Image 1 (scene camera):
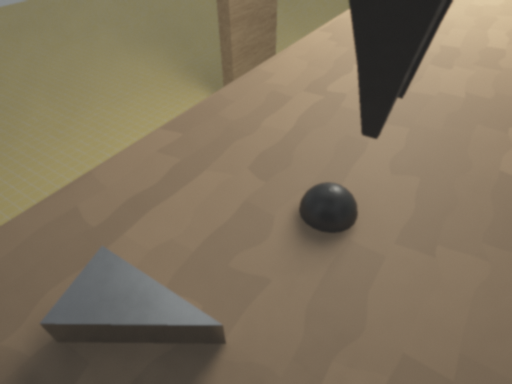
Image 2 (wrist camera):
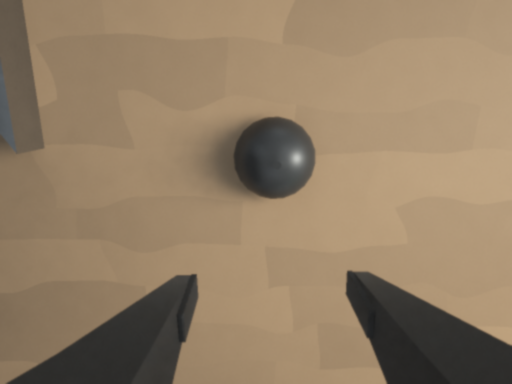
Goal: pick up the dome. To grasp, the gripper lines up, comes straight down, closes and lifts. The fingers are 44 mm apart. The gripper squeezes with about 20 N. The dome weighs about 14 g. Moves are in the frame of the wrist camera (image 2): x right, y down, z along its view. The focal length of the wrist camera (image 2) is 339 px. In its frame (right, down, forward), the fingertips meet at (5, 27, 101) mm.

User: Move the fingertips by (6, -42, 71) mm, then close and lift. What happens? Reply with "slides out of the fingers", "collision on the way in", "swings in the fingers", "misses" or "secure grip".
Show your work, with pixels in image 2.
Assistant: Open fingertips: (233, 164) and (319, 162)
Their height above the table: 14 mm
Way in: clear.
The fingers overlap it by 8 mm from their tips.
They meet a corner or a slope.
That's too steep for friction to hold.
Answer: slides out of the fingers
